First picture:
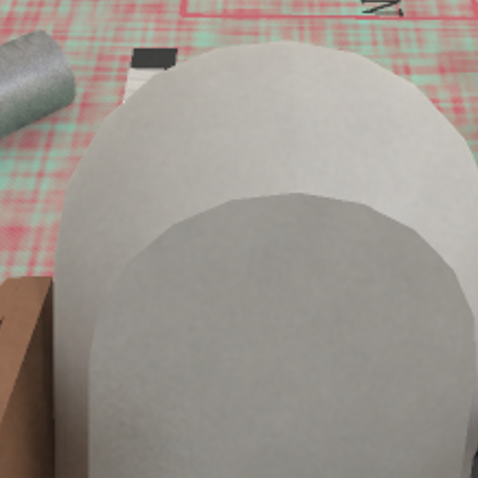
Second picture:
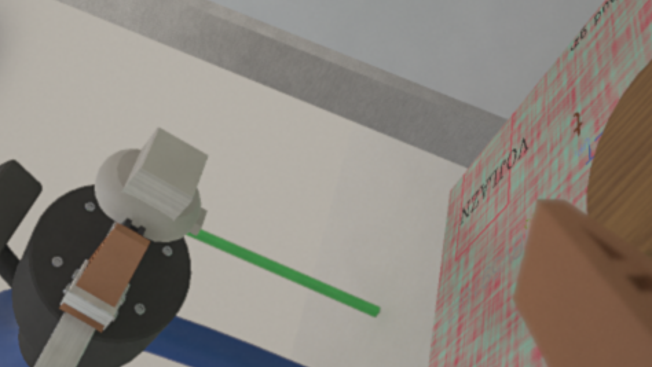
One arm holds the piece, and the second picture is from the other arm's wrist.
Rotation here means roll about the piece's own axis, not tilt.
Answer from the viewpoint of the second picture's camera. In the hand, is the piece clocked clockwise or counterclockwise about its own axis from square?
Counterclockwise
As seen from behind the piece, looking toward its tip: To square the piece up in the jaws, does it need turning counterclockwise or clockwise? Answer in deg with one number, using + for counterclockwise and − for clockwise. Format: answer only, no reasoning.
4
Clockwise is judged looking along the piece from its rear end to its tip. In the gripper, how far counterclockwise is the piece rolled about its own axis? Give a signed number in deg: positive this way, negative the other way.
-4
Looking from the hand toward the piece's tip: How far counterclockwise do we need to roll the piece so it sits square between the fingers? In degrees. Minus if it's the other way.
4
